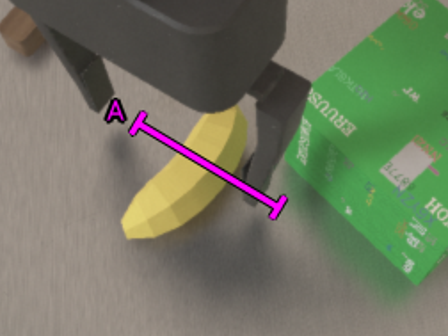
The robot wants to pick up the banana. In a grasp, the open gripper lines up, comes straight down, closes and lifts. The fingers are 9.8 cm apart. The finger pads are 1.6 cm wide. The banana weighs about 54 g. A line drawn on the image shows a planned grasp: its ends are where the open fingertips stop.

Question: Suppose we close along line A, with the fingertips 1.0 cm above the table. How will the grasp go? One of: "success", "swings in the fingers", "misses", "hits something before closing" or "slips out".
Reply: success
